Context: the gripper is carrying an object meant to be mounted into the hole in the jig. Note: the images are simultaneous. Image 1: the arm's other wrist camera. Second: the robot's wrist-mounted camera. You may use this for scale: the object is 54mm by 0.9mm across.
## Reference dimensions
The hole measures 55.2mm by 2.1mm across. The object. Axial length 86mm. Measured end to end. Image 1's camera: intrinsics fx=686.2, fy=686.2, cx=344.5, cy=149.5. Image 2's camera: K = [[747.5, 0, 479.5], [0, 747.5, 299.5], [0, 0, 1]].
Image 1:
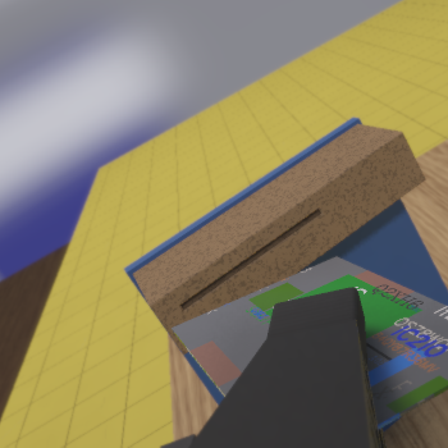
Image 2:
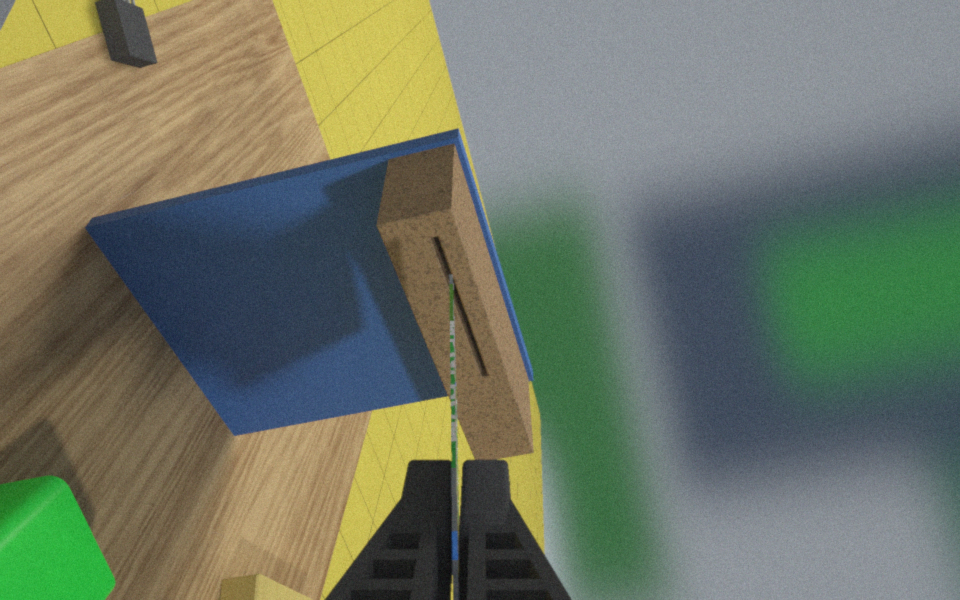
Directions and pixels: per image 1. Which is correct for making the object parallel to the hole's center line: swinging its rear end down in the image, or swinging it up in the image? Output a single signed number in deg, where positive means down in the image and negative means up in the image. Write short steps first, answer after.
Tip at x=258, y=291
50 mm back along its center line: x=333, y=344
If it were straight, that would be at x=325, y=355
The difference has a component of 9.4 px up in the image
At about 4.11 px/mm, that's 9.4 / 4.11 = 2.3 mm
Its rear end leans asin(2.3 / 50) = 3° that way, so its tip points down in the image
Answer: 3

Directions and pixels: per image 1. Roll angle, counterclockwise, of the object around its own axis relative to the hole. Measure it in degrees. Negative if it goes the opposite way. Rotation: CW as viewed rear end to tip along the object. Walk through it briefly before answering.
Across its tip, its midline runs from x=176, y=327 to x=332, y=259
Matched to the hole, that would run from x=185, y=346 to x=325, y=241
So it's rolled about 15° clockwise
Answer: -15

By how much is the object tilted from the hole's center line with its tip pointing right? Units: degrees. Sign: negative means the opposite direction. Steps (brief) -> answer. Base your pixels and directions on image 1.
Tip at x=258, y=291
50 mm back along its center line: x=333, y=344
If it were straight, that would be at x=325, y=355
The difference has a component of 8.3 px right
At about 4.01 px/mm, that's 8.3 / 4.01 = 2.1 mm
Its rear end leans asin(2.1 / 50) = 2° that way, so its tip points left
Answer: -2

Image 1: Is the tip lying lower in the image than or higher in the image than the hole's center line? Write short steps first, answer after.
Tip at x=258, y=291, hole at x=254, y=258
Gap along the axis ≈ 23.7 mm
Pushed straight in, it lands at x=236, y=269
Its miss has a component of 9.6 px down in the image
Scale that way ≈ 2.94 px/mm
Offset = 9.6 / 2.94 = 3.3 mm
Answer: Lower
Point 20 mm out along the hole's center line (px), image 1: x=273, y=274
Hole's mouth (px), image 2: x=461, y=313
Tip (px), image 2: x=453, y=351
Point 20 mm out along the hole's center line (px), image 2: x=460, y=360
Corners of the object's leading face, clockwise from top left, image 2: x=449, y=278, x=453, y=278, x=457, y=413, x=454, y=413
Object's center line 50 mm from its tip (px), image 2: x=456, y=520
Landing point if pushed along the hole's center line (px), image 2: x=455, y=295

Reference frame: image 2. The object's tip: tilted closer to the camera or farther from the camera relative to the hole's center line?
Closer

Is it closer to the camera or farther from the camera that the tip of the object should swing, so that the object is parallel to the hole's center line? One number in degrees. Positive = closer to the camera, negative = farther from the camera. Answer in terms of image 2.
-3
